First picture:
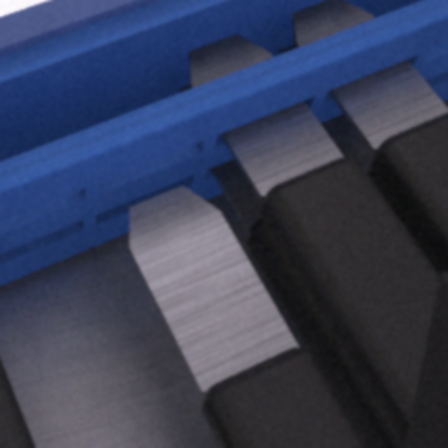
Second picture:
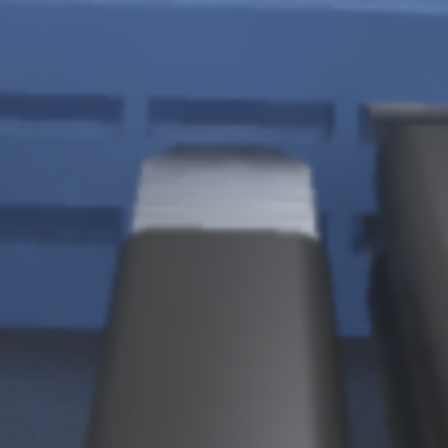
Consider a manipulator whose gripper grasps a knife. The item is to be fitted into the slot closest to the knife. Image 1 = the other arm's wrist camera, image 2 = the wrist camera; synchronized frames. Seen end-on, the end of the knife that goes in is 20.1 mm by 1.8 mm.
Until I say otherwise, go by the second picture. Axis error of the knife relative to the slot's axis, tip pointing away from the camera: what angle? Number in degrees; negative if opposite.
0
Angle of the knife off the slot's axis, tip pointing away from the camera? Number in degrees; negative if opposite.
0
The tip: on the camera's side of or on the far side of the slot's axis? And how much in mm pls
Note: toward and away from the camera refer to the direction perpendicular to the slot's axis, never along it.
Far side, 1.7 mm
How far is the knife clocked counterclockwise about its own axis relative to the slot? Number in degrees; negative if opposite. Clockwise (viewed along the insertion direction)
0
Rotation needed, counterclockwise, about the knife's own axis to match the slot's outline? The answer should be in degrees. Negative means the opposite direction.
0
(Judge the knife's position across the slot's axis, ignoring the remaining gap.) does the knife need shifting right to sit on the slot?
yes
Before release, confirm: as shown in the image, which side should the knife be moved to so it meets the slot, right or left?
Right
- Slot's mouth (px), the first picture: (151, 167)
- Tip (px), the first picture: (156, 197)
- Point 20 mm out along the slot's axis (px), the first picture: (199, 252)
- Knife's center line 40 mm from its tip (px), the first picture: (259, 386)
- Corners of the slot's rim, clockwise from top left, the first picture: (100, 182), (204, 140), (201, 153), (98, 194)
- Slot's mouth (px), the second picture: (240, 120)
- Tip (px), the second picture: (226, 147)
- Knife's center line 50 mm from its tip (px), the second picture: (221, 331)
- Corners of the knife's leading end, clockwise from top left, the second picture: (178, 143), (275, 145), (274, 152), (178, 149)
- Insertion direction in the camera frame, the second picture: [0.01, -0.30, 0.95]
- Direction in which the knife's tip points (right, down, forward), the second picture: [0.02, -0.31, 0.95]
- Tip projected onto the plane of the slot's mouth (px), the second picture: (226, 132)
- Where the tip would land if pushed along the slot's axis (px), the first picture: (143, 174)
